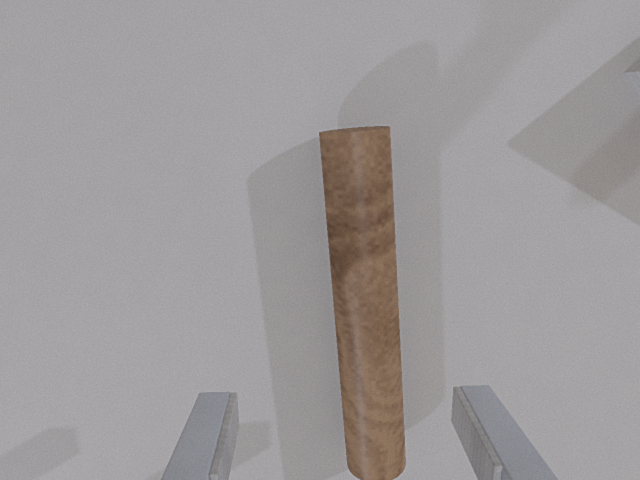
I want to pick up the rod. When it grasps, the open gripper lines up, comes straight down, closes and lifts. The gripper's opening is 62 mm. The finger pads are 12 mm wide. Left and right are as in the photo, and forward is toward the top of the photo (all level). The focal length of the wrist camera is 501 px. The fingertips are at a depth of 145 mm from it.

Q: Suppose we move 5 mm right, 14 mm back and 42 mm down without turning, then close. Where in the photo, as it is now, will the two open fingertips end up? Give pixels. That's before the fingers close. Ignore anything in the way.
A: [266, 374] and [430, 370]

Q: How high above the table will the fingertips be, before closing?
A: 5 mm

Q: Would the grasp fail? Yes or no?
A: No
